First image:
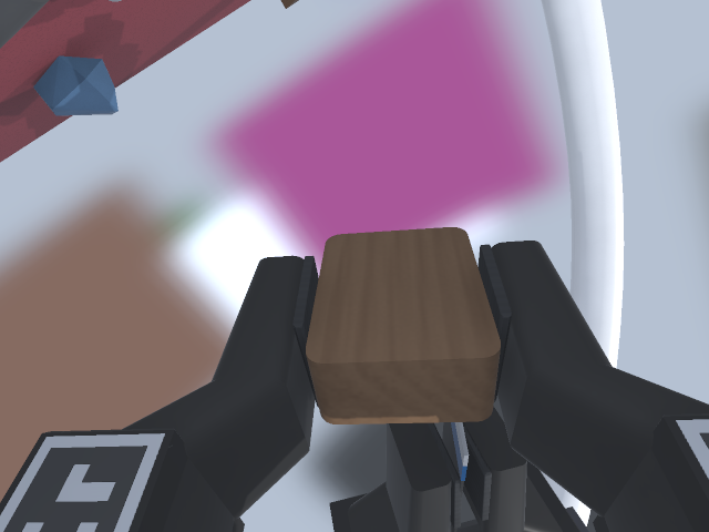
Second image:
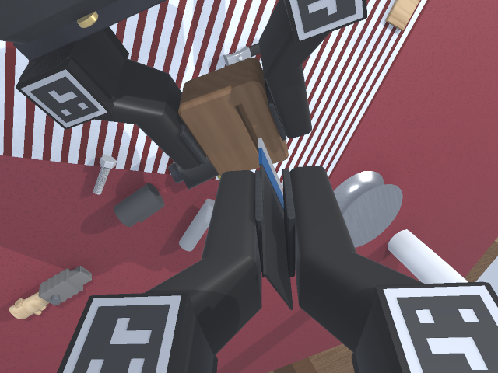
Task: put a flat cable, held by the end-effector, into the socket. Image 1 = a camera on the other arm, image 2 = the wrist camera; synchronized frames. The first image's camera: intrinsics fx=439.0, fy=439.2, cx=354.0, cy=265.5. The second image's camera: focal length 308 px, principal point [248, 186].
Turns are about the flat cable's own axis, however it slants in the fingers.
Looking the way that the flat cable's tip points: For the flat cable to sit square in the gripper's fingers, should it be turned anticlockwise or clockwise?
Clockwise
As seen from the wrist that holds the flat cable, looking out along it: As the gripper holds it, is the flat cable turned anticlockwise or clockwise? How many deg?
Anticlockwise, 14 deg
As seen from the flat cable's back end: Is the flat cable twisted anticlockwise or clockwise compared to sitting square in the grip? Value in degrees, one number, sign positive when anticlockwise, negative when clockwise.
14
